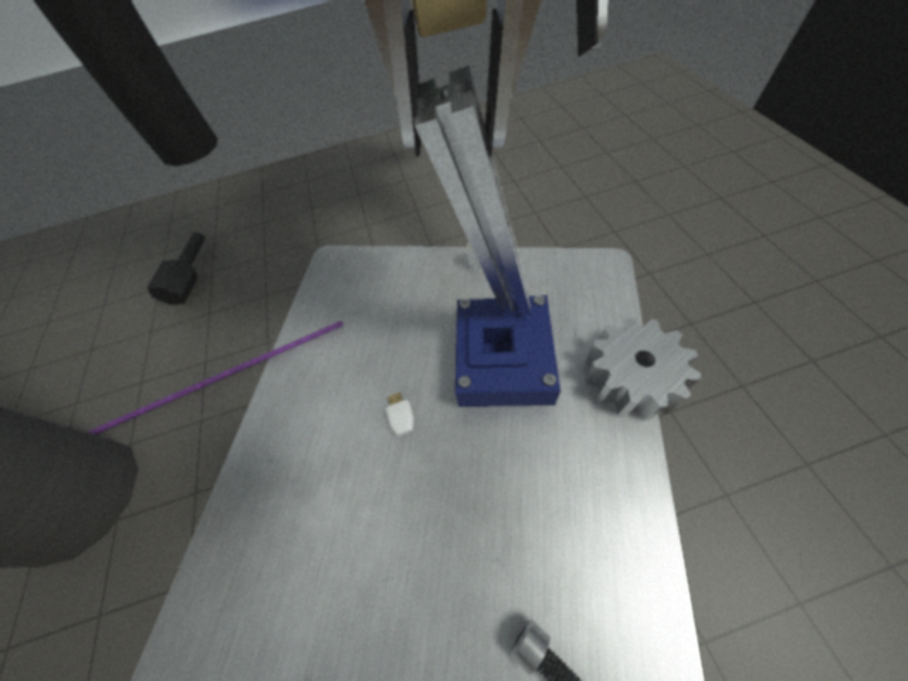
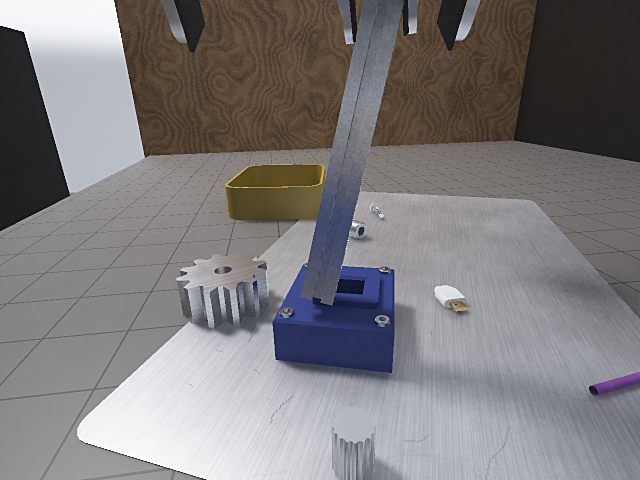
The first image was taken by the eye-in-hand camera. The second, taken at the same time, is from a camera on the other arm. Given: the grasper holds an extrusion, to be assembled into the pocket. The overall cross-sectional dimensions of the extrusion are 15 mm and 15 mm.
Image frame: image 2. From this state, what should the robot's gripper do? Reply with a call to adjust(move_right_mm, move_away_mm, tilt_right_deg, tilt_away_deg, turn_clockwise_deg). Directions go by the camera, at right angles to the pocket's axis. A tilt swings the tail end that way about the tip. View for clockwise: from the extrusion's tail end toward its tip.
adjust(14.8, 17.7, -13, -9, 2)
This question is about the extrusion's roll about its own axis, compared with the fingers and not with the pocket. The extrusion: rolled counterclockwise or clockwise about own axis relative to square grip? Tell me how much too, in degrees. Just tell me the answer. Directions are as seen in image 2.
Counterclockwise, 2 deg
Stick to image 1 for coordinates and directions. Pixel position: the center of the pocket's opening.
[497, 338]
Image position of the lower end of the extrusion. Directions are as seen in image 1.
[516, 304]
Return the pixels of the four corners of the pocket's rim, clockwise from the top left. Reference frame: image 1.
[482, 326], [511, 325], [512, 350], [483, 351]
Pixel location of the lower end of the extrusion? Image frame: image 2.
[318, 295]
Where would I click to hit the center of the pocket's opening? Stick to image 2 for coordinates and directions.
[348, 284]
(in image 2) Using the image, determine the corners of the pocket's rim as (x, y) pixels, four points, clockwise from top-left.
[335, 276], [365, 278], [362, 293], [330, 290]
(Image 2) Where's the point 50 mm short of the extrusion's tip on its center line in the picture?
[342, 192]
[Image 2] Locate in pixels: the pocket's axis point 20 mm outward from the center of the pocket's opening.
[348, 248]
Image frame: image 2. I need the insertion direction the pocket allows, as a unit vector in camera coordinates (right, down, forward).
[0.02, 0.93, 0.37]
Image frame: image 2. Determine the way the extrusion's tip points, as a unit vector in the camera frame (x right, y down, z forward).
[-0.21, 0.95, 0.23]
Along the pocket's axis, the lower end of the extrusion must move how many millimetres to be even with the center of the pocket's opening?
3.6 mm
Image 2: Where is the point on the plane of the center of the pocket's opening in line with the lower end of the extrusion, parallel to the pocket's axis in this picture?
[318, 302]
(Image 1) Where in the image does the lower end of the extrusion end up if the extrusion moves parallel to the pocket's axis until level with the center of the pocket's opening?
[516, 308]
